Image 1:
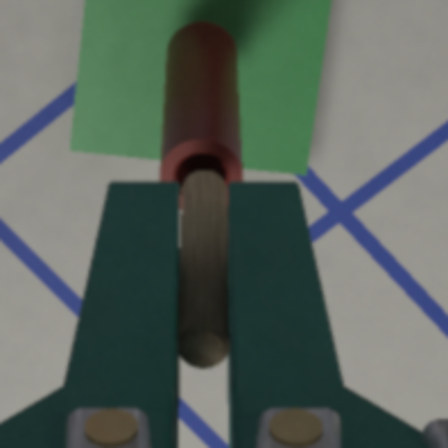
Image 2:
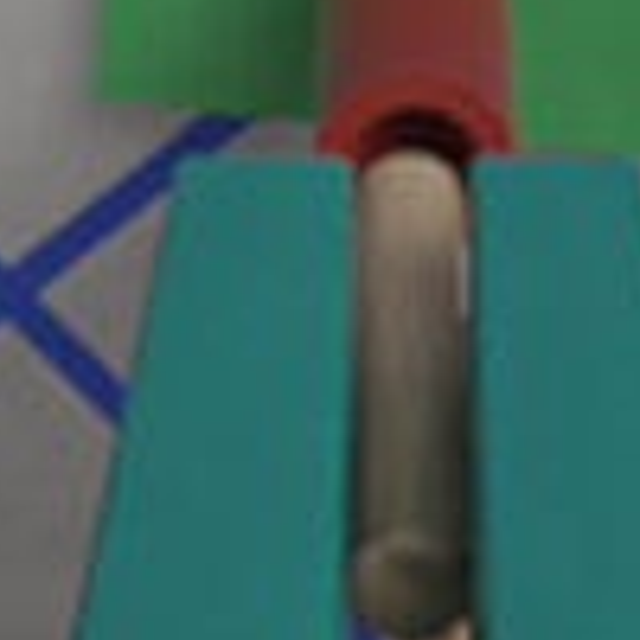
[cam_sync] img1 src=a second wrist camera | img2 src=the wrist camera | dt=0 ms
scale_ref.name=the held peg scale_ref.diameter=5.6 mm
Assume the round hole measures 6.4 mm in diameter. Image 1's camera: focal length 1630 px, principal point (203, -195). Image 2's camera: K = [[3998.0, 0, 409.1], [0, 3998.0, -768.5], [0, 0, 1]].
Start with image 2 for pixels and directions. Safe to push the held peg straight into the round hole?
Yes. It's lined up and straight, so guide it straight in.

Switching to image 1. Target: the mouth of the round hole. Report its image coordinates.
(201, 177)

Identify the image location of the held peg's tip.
(204, 188)

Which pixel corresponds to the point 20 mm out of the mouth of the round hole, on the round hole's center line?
(201, 259)

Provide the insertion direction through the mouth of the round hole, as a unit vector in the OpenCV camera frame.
[0.00, -0.26, 0.97]

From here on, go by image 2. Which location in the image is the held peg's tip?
(407, 198)

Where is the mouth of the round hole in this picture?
(415, 167)

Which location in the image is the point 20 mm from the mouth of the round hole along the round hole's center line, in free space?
(415, 372)

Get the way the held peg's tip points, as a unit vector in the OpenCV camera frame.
[0.00, -0.26, 0.97]

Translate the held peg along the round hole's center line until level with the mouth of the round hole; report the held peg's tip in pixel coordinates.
(407, 169)

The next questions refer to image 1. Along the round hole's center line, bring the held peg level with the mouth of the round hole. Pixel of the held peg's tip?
(204, 176)
